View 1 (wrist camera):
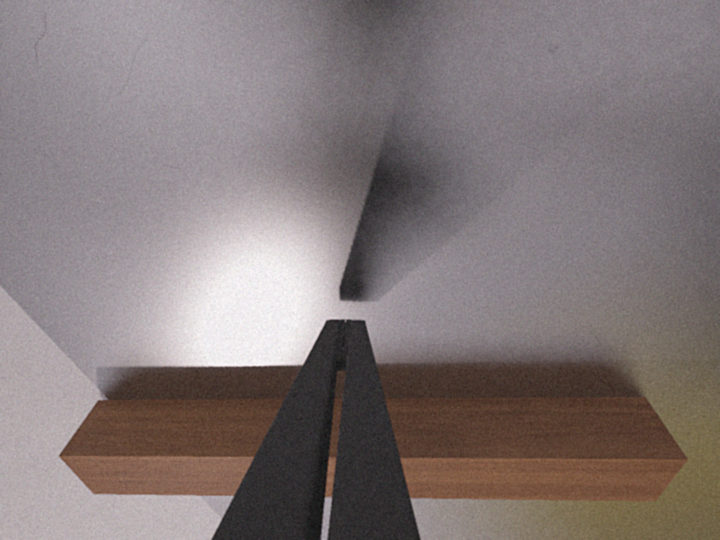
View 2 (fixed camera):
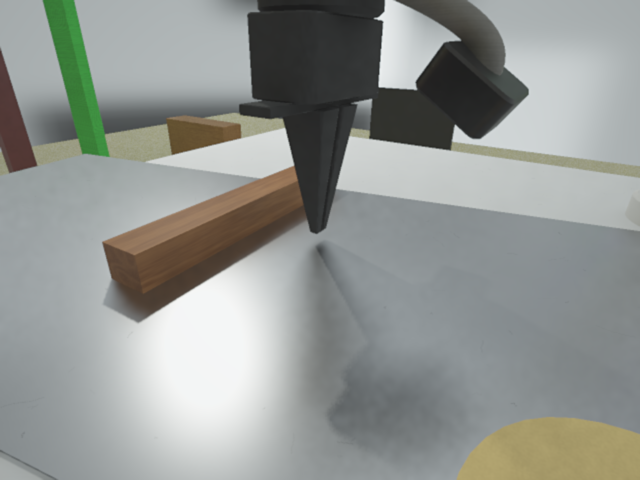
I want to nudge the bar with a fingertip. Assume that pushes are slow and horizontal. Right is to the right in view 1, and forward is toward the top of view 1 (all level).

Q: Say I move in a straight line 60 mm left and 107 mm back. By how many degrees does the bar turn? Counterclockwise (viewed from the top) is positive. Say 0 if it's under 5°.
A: 24

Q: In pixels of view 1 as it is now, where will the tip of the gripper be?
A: (230, 478)

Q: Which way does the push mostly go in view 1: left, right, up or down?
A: down

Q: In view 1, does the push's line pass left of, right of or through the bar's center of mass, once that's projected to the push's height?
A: Left of it

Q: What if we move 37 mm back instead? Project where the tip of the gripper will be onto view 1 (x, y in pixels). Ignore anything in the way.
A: (348, 394)
